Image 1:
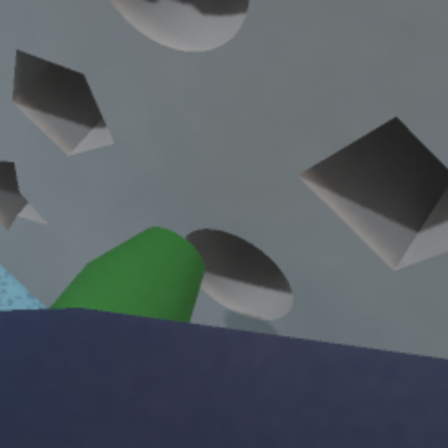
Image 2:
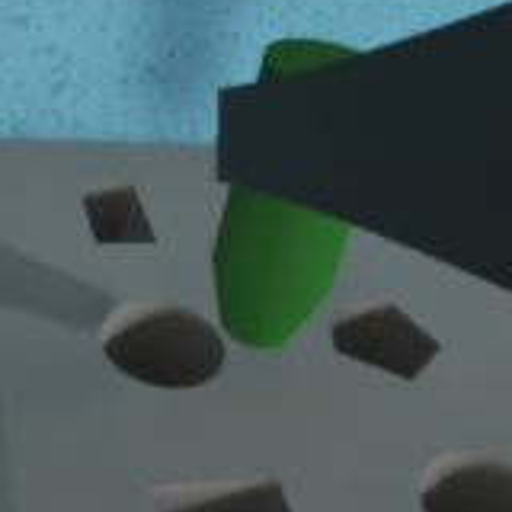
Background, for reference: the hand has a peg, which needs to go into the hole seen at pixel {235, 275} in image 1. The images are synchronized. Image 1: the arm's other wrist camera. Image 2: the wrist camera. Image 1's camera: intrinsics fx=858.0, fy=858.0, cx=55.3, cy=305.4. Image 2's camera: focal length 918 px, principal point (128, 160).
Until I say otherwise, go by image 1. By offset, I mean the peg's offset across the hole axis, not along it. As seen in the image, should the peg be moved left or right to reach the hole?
Right
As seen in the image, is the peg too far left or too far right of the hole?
Too far left
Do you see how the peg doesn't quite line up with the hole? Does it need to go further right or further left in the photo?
It needs to go further right.
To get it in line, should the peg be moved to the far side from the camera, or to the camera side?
To the far side from the camera, 10.9 mm.
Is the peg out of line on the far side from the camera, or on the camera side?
On the camera side, 10.9 mm.
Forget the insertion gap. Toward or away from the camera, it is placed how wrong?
Too much toward the camera
